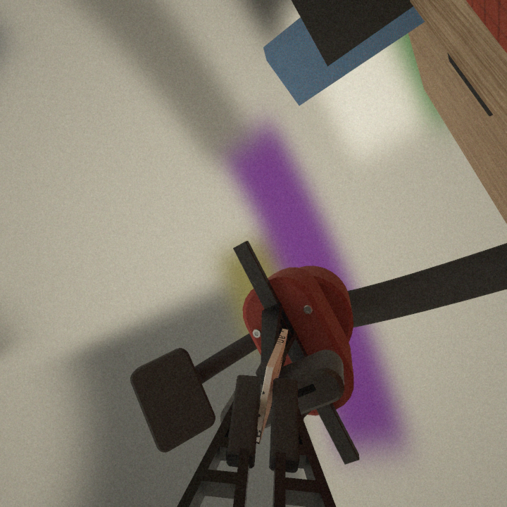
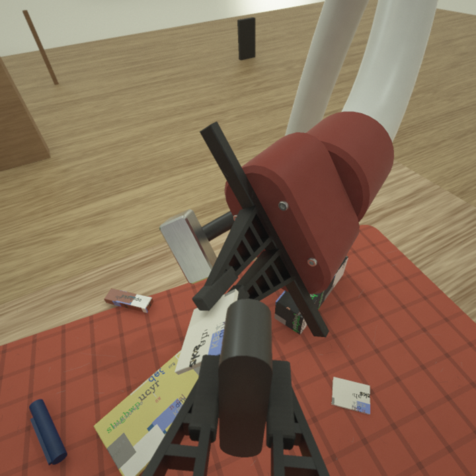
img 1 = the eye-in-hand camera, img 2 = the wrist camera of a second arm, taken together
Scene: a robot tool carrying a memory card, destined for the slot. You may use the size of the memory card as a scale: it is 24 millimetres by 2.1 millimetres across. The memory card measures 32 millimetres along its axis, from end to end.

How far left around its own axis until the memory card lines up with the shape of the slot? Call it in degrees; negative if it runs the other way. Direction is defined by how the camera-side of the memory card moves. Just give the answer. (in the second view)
51.3

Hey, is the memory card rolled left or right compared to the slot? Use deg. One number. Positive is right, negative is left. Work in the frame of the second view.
51.3

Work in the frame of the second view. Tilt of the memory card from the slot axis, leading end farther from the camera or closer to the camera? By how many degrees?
Farther, 0.3°

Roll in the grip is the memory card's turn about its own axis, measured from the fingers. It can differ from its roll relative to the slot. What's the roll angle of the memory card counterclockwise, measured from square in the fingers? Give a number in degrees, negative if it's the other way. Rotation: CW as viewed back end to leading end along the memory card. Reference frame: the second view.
-6.8

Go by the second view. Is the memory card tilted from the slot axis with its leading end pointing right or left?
Left

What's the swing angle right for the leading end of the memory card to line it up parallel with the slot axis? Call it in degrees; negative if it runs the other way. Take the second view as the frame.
2.0

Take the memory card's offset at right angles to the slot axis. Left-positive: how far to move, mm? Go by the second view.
-14 mm

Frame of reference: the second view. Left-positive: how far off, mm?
14 mm

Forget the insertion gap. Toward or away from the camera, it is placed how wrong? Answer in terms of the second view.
Too far away from the camera

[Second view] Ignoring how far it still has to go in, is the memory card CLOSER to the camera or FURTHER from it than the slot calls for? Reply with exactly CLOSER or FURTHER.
FURTHER
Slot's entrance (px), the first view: (285, 398)
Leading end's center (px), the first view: (279, 359)
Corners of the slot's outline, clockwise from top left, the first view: (255, 406), (313, 383), (316, 390), (259, 413)
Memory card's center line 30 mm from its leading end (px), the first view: (264, 402)
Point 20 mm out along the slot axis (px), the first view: (276, 429)
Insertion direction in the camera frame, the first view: [0.24, -0.08, 0.97]
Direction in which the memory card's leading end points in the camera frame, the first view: [0.22, -0.11, 0.97]
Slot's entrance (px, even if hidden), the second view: (241, 359)
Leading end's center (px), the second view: (200, 364)
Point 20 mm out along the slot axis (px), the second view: (244, 315)
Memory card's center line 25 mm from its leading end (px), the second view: (212, 312)
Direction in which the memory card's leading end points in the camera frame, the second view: [-0.11, 0.54, -0.83]
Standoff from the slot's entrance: 0 mm
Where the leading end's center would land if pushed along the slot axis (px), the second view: (200, 365)
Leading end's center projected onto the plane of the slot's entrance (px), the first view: (279, 358)
